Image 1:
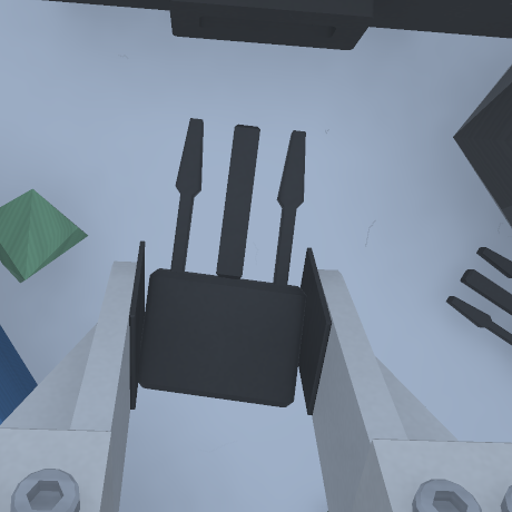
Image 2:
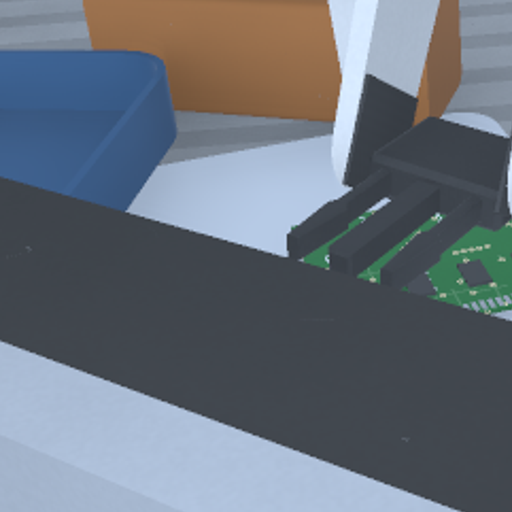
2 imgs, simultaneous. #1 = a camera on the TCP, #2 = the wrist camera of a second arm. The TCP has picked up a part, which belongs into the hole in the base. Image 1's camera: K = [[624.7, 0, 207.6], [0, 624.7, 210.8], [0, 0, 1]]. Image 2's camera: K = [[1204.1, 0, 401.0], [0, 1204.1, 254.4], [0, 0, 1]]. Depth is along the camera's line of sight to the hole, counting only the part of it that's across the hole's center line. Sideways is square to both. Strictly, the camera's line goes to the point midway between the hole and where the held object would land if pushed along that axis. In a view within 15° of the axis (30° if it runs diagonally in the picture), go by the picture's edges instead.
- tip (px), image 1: (247, 127)
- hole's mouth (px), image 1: (266, 27)
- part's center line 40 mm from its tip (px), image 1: (214, 387)
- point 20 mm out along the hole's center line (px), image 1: (257, 157)
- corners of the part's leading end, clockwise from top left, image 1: (190, 117), (306, 131), (303, 136), (191, 123)
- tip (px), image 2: (338, 264)
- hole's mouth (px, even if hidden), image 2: (261, 298)
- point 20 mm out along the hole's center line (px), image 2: (346, 223)
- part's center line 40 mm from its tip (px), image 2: (486, 151)
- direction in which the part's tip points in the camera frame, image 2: [-0.55, 0.44, -0.70]
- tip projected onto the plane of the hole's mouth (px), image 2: (274, 322)
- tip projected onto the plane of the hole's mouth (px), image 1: (254, 34)

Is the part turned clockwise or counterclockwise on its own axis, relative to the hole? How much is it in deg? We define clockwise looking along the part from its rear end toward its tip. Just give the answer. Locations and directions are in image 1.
counterclockwise, 3 degrees

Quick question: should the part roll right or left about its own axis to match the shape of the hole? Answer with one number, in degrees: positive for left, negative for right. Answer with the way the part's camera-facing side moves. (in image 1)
-3

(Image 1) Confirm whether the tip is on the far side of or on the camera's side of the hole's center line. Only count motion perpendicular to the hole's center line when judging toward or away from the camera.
far side

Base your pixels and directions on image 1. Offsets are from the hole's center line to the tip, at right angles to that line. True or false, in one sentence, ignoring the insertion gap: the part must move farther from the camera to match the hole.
False, it must not move farther from the camera.

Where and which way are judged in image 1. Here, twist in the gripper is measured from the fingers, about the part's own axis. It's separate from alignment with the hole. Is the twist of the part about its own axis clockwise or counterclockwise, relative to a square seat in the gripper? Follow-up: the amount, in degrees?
counterclockwise, 5 degrees

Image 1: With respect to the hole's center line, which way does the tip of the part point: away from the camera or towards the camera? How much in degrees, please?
towards, 2 degrees

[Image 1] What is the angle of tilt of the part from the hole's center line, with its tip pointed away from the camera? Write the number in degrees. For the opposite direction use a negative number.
-2

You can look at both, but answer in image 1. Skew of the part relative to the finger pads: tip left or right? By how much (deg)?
right, 5 degrees

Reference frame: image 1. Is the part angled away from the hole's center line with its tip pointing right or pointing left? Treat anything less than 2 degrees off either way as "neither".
right

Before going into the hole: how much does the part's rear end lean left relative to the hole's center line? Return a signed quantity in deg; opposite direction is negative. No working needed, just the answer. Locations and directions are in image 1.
3

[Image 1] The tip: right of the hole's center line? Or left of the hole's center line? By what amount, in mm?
left, 1.9 mm
